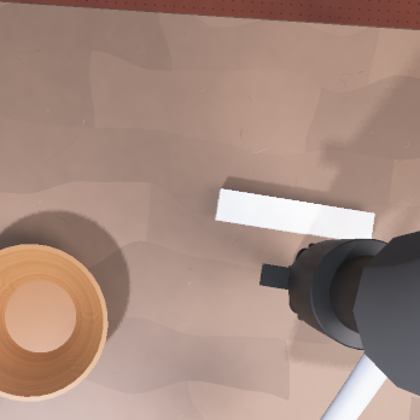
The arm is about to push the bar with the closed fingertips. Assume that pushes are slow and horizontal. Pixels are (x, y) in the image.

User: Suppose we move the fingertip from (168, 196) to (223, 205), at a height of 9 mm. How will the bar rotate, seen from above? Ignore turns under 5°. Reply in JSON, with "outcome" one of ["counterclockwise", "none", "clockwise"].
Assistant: {"outcome": "none"}
